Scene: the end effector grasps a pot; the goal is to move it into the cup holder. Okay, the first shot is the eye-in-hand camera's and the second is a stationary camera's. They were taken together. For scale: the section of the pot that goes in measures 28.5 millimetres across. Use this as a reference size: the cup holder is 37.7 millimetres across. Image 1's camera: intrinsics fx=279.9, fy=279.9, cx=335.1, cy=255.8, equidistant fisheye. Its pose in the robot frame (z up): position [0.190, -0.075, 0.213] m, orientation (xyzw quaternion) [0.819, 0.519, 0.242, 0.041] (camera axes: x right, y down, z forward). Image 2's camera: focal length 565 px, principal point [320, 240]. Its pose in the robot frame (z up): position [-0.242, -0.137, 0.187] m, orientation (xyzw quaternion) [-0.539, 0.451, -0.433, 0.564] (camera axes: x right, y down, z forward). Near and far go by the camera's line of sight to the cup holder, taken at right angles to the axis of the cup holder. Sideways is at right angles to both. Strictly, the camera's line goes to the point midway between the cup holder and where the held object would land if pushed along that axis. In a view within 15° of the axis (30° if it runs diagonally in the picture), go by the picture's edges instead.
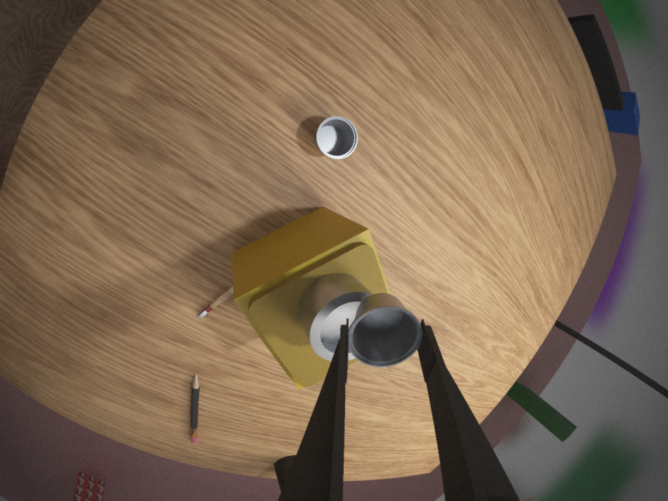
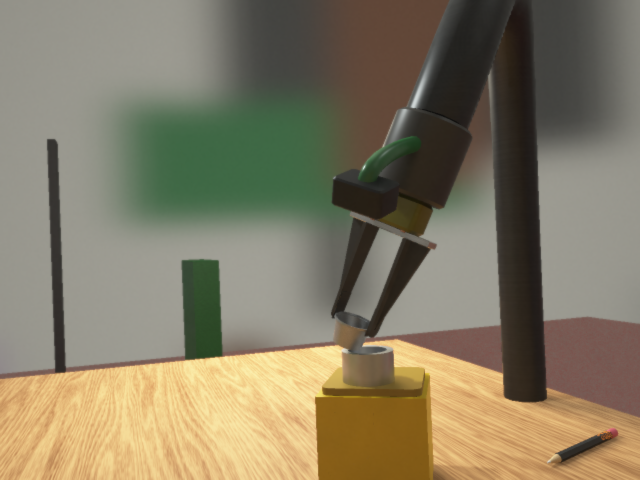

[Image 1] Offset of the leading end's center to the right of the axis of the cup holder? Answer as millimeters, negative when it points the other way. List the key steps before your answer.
Leading end at [380, 314], cup holder at [349, 329]
Gap along the axis ≈ 6.8 mm
Pushed straight in, it lands at [375, 308]
Its miss has a component of 32.3 px to the right
Scale that way ≈ 1.66 px/mm
Offset = 32.3 / 1.66 = 19.5 mm
Answer: 19.5
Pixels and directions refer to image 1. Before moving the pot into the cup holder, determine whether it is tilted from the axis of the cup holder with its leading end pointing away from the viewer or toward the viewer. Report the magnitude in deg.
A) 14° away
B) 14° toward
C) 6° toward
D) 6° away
A
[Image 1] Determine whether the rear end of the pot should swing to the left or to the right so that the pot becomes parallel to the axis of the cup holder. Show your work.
Leading end at [380, 314]
20 mm back along its center line: [384, 334]
If it were straight, that would be at [398, 332]
The difference has a component of 11.9 px to the left
At about 1.89 px/mm, that's 11.9 / 1.89 = 6.3 mm
Its rear end leans asin(6.3 / 20) = 18° that way, so its leading end points to the right
Answer: Right
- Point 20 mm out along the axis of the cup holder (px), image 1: [364, 348]
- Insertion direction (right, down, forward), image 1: [-0.35, -0.32, 0.88]
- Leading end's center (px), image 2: [347, 343]
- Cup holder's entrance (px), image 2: [367, 349]
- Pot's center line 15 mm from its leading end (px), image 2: [351, 329]
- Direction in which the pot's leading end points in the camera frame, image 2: [-0.28, 0.94, 0.21]
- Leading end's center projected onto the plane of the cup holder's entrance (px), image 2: [347, 350]
